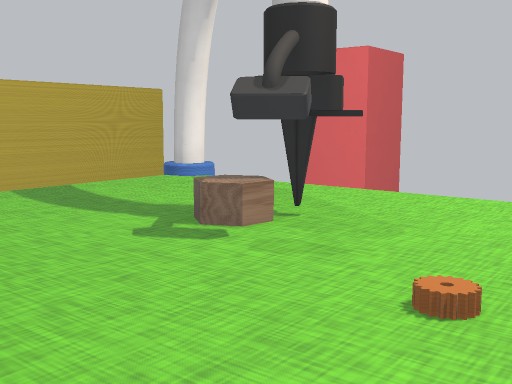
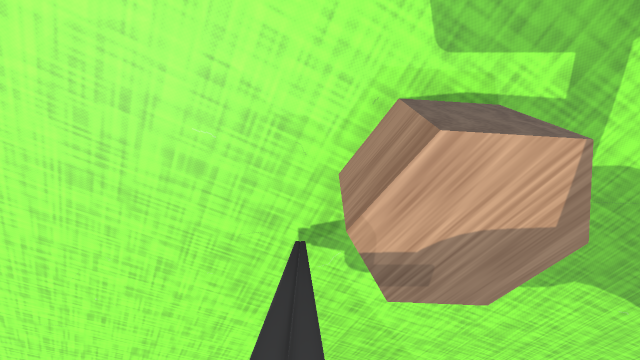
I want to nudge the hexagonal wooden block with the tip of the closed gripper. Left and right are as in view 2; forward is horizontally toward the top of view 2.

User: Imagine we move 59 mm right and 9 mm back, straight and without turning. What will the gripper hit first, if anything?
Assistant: The hexagonal wooden block
